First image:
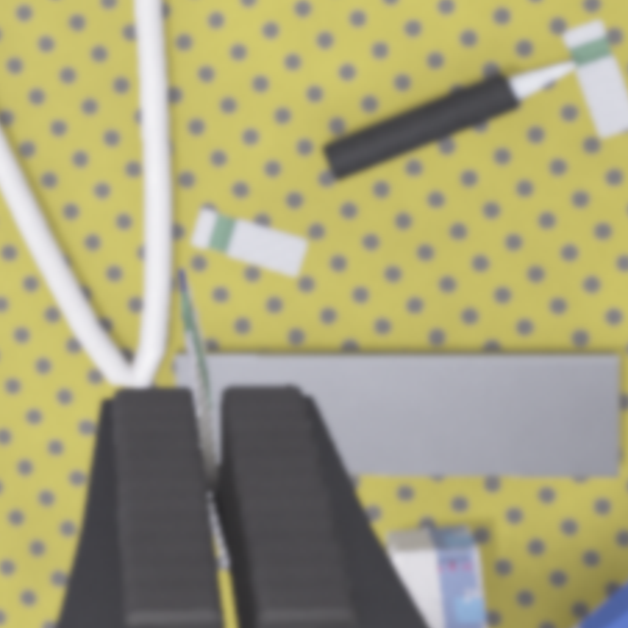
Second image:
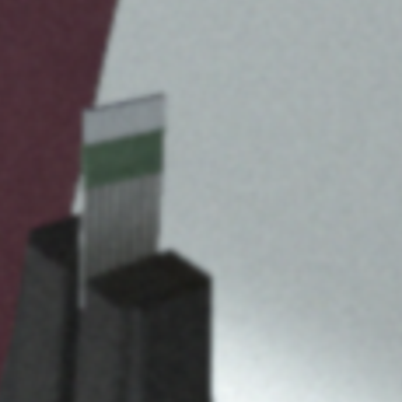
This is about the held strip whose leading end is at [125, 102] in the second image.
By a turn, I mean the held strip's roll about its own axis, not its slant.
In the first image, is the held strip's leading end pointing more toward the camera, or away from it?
away
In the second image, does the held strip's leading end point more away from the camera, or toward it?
toward
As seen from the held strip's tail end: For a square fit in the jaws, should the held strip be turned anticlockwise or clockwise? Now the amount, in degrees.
13 deg clockwise
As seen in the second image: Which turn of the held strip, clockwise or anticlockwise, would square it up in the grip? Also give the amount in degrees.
13 deg anticlockwise
